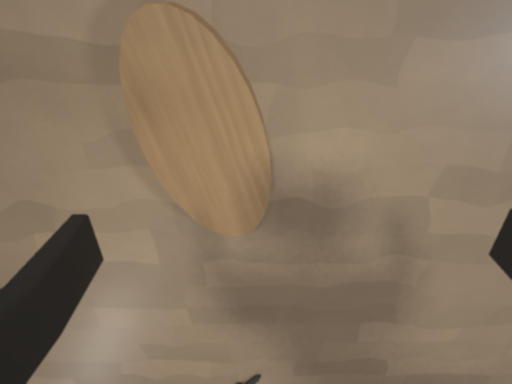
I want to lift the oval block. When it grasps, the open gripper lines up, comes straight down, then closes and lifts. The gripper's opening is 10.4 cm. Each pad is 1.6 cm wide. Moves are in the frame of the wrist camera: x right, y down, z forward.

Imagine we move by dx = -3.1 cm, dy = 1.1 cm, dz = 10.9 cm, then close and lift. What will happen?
It slips out as the fingers close.
